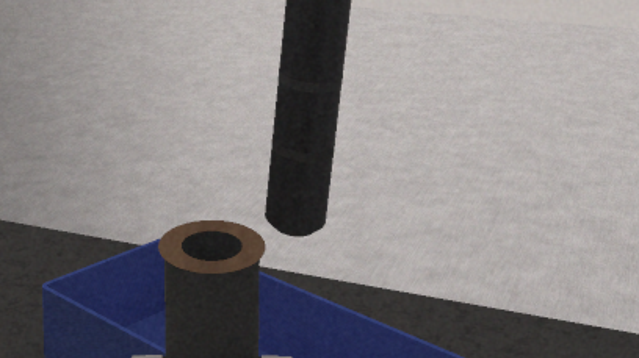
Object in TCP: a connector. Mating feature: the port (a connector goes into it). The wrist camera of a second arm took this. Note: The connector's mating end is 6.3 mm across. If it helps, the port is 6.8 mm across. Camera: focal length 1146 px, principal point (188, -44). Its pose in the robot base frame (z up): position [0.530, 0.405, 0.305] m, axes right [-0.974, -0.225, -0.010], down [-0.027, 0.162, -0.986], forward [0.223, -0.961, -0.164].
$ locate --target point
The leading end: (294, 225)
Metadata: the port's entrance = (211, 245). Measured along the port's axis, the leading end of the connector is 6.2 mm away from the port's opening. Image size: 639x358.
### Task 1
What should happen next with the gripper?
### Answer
Tilt the connector's rear end 4° left and 2° to the far side, pivoting on its leading end. Shift the connector 8.9 mm left and 6.6 mm to the far side. Then slide it straight in.
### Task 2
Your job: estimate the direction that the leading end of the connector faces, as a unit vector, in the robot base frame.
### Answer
[0.11, -0.11, -0.99]
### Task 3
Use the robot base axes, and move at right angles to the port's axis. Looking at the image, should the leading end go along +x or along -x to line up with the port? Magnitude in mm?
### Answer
+x, 9.8 mm
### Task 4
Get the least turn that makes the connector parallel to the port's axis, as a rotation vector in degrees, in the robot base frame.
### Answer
[1, 5, 0]
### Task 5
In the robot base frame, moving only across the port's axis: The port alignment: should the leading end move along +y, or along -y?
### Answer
-y
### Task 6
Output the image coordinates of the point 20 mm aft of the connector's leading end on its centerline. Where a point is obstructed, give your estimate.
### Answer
(313, 47)
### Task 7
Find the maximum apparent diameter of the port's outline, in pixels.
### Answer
61 px
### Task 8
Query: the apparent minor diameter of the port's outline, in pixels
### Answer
30 px
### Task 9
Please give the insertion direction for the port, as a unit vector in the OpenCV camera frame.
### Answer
[0.01, 0.97, 0.25]
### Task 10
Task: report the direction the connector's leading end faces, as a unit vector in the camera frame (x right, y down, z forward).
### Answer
[-0.07, 0.95, 0.29]
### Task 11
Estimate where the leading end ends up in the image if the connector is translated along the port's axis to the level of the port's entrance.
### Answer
(293, 279)
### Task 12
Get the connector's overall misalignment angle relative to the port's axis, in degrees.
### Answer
5°
